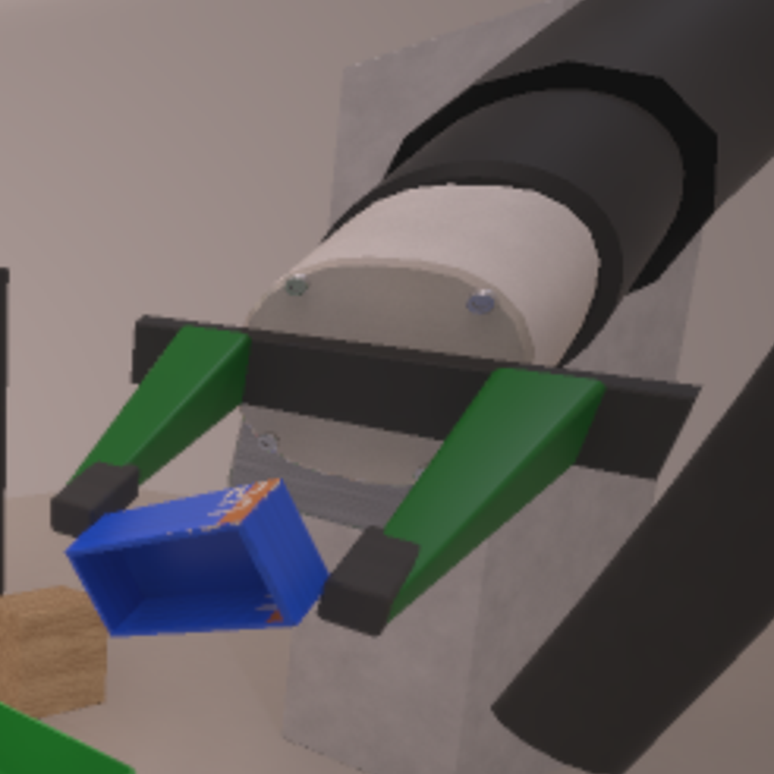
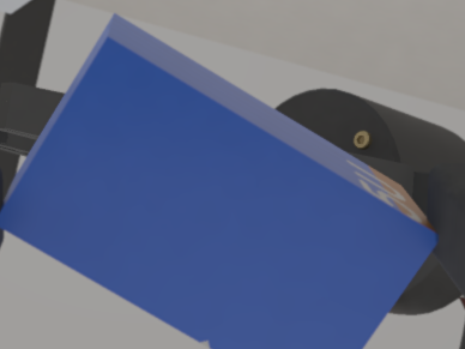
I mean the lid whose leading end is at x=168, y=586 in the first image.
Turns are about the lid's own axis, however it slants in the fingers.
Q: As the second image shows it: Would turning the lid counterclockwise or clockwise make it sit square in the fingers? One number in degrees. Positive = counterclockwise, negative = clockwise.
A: 31
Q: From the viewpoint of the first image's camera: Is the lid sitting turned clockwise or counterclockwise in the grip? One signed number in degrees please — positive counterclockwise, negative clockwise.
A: 31
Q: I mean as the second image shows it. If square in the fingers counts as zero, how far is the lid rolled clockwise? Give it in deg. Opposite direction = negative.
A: 31
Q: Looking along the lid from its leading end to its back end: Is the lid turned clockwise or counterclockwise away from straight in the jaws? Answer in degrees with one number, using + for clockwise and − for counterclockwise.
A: -31
